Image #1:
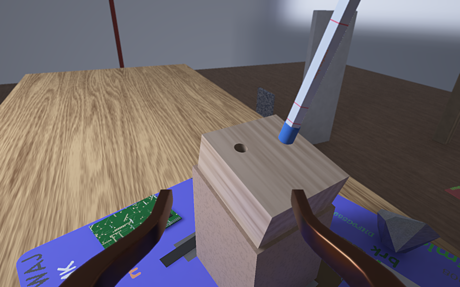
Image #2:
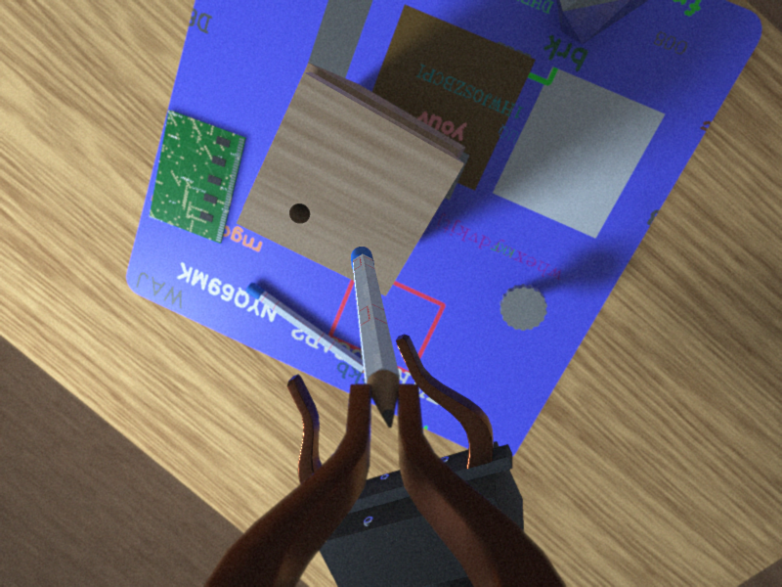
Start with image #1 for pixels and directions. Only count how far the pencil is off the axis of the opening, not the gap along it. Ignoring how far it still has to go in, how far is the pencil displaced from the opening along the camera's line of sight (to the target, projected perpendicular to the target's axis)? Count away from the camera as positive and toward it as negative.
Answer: -16.3 mm
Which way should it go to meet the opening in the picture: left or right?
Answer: Left
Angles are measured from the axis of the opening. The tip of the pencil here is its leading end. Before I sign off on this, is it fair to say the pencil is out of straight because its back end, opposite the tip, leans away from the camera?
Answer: Yes
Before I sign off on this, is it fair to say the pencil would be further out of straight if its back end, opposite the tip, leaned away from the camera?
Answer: Yes
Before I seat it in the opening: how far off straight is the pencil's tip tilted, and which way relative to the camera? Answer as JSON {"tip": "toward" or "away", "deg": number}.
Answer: {"tip": "toward", "deg": 2}
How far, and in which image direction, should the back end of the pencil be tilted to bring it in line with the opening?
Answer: 3° to the left
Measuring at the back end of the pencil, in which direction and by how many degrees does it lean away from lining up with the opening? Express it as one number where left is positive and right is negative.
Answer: -3°
